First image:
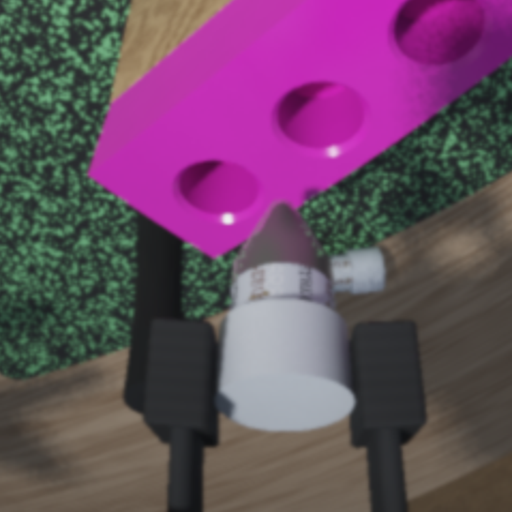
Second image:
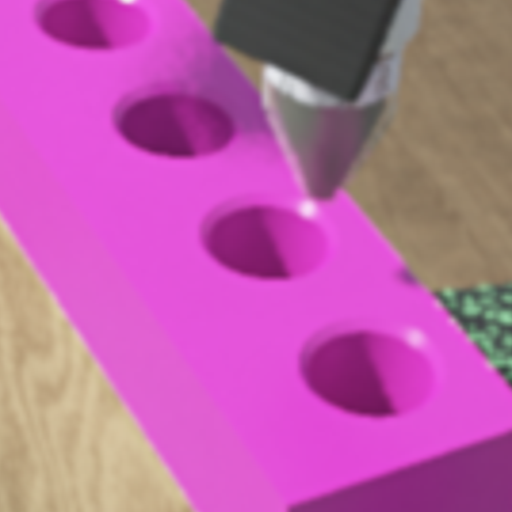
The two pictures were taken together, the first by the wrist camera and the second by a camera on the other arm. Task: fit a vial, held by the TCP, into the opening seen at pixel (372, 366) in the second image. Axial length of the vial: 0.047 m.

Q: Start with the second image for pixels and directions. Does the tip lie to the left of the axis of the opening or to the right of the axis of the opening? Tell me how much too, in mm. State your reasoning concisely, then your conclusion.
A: Tip at [321, 197], opening at [372, 366]
Gap along the axis ≈ 16.9 mm
Pushed straight in, it lands at [314, 283]
Its miss has a component of 66.1 px to the left
Scale that way ≈ 6.5 px/mm
Offset = 66.1 / 6.5 = 10.2 mm
Final answer: left, 10.2 mm

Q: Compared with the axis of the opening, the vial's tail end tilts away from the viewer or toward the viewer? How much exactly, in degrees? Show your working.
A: If it were straight, the vial would be seen about 52° from end-on
It's seen about 52° from end-on
Its tail end leans 52 - 52 = 0°
Final answer: 0°

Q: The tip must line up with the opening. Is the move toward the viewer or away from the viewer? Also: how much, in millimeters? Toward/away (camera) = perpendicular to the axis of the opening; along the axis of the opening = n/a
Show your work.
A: The second image: tip at [321, 197], opening at [372, 366]
The first image: tip at [282, 206], opening at [218, 192]
Let g be the gap along the axis, d the offset away from the second image's camera, and s the offset to the right in the second image
s ≈ -10.2 mm
In the second image it looks 24.5 mm out along the axis: 0.74 g + 0.68 d + 0.02 s = 24.5
In the first image it looks 13.6 mm across the axis (right is positive): 0.94 d + 0.33 s = 13.6
Solving: g = 16.8 mm, d = 18.0 mm
Final answer: toward, 18.0 mm

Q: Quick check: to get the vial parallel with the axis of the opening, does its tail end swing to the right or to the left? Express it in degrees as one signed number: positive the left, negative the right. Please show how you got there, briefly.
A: Tip at [321, 197]
10 mm back along its center line: [325, 143]
If it were straight, that would be at [325, 143]
The difference has a component of 0.0 px to the left
At about 6.85 px/mm, that's 0.0 / 6.85 = 0.0 mm
Its tail end leans asin(0.0 / 10) = 0° that way
Final answer: 0
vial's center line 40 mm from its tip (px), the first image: [283, 368]
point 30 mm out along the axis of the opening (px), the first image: [209, 290]
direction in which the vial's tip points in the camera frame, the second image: [-0.14, 0.68, 0.72]
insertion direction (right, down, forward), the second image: [-0.14, 0.68, 0.72]
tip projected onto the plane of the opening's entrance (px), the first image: [282, 153]
